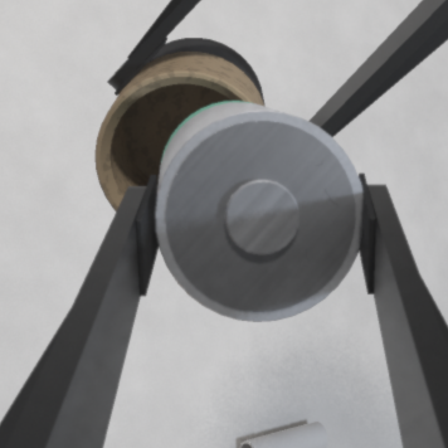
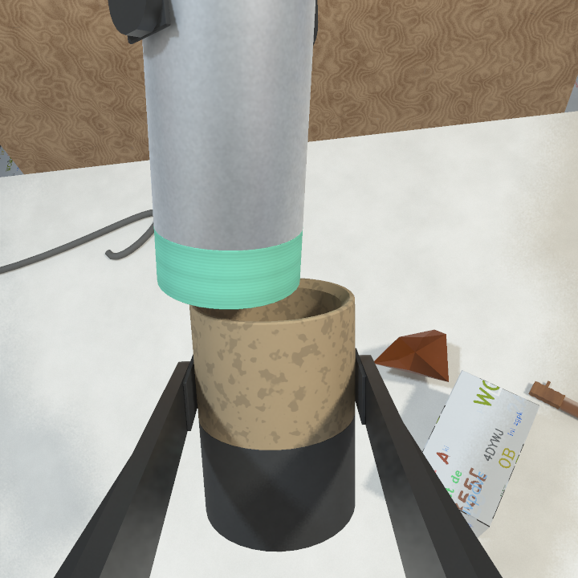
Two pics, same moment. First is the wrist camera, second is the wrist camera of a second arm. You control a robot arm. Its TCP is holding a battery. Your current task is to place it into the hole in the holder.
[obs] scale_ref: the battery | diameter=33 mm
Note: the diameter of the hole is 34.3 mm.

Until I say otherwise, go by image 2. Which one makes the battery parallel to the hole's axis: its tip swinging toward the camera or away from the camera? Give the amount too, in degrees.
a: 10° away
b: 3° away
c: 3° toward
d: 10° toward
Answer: d

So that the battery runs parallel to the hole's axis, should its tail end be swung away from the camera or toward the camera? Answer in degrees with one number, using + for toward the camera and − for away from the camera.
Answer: -10

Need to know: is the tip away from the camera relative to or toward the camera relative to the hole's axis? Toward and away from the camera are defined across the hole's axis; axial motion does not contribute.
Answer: Toward

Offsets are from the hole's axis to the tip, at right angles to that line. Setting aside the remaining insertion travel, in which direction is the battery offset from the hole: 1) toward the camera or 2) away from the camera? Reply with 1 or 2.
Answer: 1

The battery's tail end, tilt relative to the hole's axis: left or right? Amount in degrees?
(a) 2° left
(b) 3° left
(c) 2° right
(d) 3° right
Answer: d

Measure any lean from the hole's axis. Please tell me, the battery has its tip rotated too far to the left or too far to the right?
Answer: Too far to the left.
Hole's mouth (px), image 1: [184, 158]
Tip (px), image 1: [234, 174]
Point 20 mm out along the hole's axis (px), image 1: [178, 184]
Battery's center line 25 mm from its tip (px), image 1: [243, 188]
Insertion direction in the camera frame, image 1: [-0.04, -0.17, 0.98]
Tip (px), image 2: [229, 278]
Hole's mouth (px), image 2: [272, 297]
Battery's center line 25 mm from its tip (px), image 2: [229, 172]
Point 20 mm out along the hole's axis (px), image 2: [268, 216]
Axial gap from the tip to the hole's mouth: 6.7 mm
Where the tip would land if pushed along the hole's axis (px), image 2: [231, 305]
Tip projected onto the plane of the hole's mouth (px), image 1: [234, 166]

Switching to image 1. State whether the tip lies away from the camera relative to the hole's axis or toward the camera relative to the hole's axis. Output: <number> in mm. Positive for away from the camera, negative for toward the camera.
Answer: 0.8

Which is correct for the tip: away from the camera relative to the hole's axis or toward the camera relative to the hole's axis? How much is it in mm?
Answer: 0.8 mm away
